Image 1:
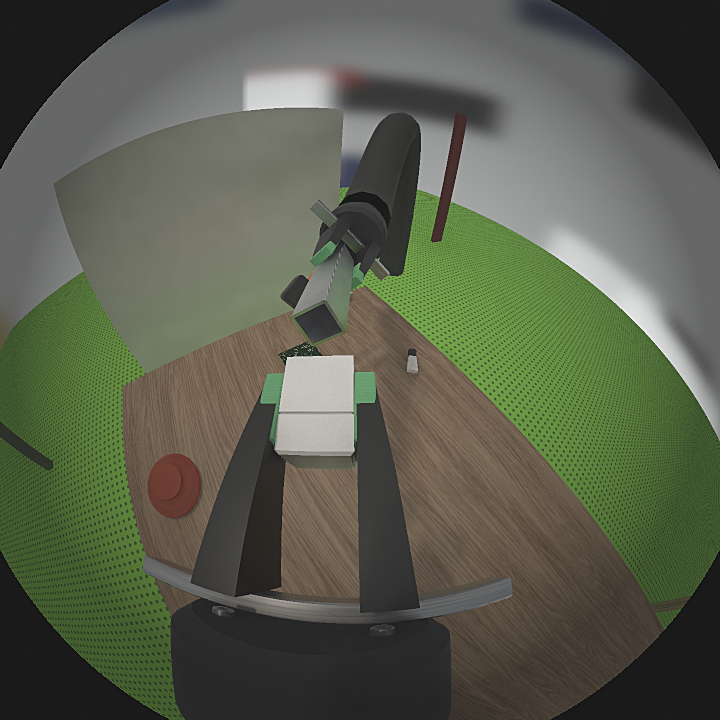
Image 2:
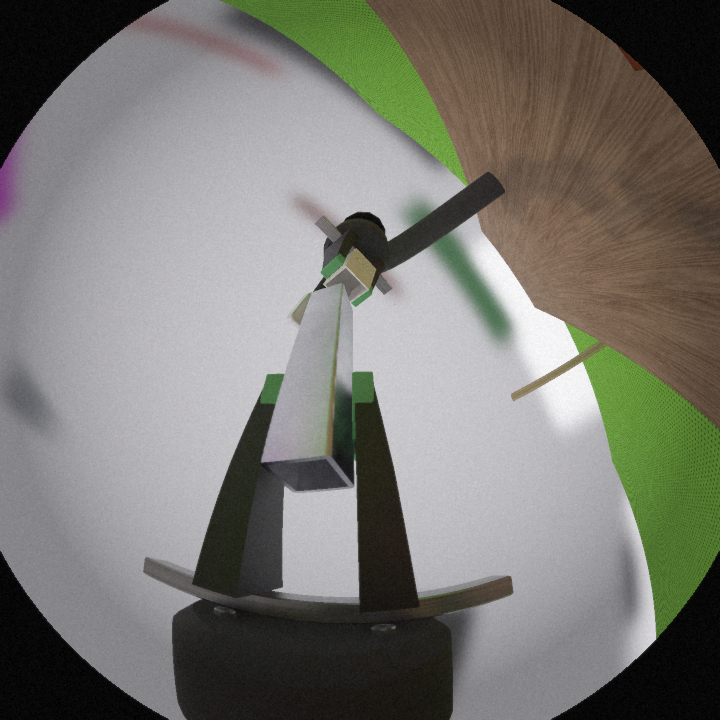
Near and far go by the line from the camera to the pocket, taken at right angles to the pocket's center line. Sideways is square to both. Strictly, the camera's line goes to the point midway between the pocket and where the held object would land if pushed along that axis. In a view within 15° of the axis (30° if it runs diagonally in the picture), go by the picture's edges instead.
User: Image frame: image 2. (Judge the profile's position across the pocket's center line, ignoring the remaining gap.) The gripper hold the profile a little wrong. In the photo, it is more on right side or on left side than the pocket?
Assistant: Left side
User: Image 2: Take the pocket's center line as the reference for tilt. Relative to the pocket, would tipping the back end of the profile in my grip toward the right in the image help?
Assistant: No
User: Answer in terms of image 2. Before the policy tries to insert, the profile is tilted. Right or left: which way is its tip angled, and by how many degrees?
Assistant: Left, 8 degrees
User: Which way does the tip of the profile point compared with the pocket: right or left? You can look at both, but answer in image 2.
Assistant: Left
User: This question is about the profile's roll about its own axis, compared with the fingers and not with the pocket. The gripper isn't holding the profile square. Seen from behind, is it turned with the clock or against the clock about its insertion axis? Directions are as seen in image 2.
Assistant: It's turned against the clock.
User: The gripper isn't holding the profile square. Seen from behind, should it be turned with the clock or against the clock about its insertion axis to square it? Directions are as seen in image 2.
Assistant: It should be turned with the clock.
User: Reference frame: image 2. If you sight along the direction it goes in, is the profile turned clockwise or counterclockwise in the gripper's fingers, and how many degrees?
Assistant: Counterclockwise, 15 degrees
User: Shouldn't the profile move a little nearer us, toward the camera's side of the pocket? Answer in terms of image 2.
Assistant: No
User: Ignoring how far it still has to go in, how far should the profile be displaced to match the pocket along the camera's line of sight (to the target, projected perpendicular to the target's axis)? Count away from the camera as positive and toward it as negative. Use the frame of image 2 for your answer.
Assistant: +5.2 mm
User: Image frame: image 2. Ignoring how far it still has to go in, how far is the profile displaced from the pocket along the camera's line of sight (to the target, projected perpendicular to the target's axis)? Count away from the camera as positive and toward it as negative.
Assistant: -5.2 mm
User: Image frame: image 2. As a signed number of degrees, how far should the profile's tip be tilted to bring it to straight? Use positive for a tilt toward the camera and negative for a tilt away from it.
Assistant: +14°
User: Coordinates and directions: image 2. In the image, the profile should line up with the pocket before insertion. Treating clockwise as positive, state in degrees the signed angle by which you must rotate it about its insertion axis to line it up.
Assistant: -26°
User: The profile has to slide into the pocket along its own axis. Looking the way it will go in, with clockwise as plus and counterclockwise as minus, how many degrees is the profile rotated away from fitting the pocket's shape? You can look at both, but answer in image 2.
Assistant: +26°
